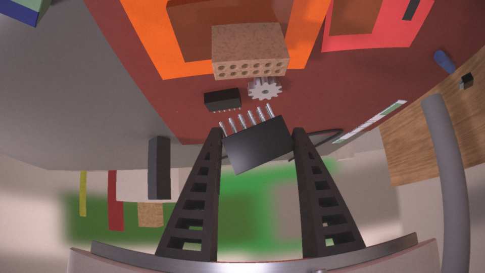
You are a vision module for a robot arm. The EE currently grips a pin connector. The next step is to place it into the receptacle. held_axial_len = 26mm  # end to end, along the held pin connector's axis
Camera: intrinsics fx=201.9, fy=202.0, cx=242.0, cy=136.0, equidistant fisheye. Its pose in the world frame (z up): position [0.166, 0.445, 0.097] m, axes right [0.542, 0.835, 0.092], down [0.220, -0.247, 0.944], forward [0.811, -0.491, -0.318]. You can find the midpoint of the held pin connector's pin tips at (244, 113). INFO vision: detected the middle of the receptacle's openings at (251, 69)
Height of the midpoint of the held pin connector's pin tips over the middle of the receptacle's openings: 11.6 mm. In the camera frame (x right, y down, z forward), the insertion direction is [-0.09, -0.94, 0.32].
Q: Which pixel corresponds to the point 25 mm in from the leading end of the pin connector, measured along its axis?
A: (264, 159)
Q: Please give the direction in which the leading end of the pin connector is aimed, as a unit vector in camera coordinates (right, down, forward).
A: [-0.39, -0.91, 0.12]
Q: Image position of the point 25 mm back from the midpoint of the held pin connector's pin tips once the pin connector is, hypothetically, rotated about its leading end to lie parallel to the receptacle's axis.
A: (249, 162)
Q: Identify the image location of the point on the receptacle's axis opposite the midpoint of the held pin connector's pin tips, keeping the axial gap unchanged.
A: (254, 91)
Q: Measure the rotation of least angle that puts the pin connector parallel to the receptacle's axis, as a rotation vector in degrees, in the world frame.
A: [9, -19, 0]
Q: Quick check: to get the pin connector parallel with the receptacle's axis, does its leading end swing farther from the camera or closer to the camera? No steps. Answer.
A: farther
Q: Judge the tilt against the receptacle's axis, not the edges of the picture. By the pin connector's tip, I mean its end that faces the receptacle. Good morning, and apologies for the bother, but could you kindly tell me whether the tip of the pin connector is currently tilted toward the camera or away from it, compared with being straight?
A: Toward
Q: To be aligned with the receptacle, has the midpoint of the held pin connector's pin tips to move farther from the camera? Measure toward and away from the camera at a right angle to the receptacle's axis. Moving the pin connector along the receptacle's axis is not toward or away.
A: no
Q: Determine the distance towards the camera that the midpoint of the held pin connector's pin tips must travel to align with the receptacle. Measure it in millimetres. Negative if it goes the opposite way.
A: 21
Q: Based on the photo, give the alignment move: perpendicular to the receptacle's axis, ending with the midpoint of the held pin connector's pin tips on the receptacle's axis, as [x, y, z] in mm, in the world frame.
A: [-15.5, 14.7, 0.0]
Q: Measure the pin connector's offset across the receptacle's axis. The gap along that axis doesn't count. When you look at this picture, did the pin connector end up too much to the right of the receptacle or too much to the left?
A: left
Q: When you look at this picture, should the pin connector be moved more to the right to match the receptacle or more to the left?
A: right
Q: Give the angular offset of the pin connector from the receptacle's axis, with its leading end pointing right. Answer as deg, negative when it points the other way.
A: -16.6
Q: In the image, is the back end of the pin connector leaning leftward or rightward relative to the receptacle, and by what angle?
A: Rightward, 16.6°
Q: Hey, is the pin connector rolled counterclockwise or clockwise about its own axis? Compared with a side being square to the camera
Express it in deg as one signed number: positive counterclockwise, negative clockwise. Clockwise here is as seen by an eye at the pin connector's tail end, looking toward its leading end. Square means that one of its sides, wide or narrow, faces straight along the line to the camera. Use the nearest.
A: -8.9
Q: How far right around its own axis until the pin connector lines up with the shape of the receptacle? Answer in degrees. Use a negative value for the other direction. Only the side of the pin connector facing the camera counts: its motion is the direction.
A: 0.0
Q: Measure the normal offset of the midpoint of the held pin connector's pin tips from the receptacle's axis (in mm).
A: 21 mm
